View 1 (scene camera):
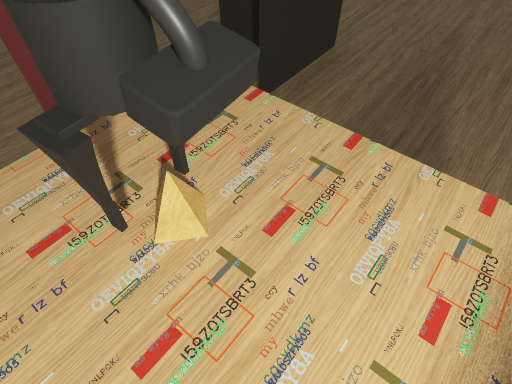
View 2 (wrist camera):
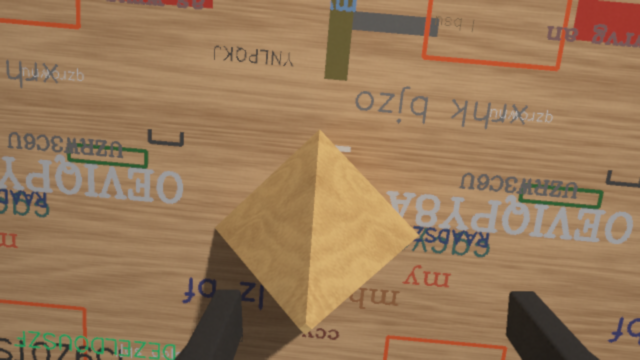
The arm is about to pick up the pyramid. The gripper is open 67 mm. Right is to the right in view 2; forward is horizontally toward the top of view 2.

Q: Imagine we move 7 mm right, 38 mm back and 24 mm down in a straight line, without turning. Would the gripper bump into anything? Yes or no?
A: No
